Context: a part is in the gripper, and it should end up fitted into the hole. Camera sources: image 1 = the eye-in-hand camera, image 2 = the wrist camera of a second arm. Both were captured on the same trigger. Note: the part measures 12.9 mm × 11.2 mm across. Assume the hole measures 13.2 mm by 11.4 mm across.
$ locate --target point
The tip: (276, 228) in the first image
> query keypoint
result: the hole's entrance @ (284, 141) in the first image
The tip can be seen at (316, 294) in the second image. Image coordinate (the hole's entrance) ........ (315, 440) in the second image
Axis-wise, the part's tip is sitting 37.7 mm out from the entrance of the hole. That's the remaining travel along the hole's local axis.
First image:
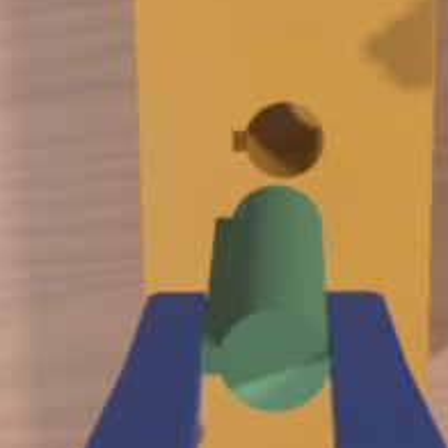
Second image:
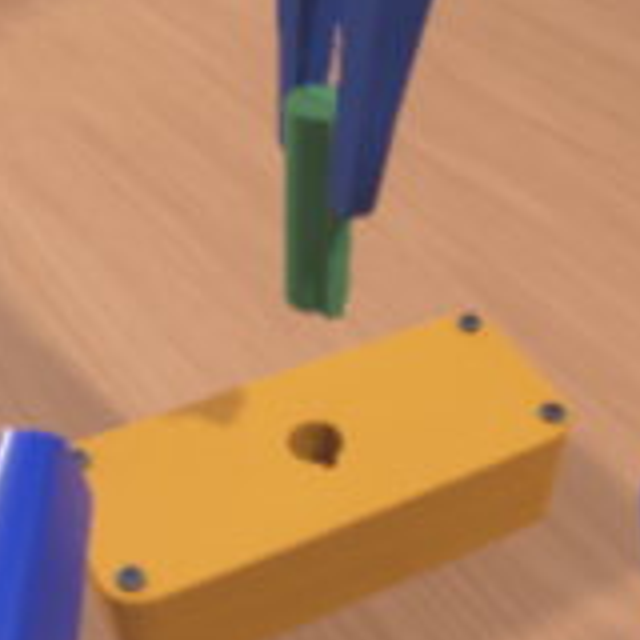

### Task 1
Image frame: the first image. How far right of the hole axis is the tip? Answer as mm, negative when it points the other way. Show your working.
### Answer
Tip at (276, 228), hole at (284, 141)
Gap along the axis ≈ 37.7 mm
Pushed straight in, it lands at (275, 139)
Its miss has a component of 8.7 px left
Scale that way ≈ 6.95 px/mm
Offset = 8.7 / 6.95 = 1.3 mm
Answer: -1.3
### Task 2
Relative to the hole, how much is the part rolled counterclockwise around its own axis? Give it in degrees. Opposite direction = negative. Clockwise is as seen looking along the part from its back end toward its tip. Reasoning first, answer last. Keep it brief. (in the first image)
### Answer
Across its tip, its midline runs from (223, 228) to (329, 228)
Matched to the hole, that would run from (223, 228) to (329, 227)
So it's rolled about 1° clockwise
Answer: -1
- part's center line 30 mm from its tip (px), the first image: (275, 332)
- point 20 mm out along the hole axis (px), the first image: (285, 184)
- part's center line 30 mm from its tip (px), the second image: (320, 141)
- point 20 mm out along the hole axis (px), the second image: (315, 365)
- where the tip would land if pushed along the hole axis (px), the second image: (317, 445)
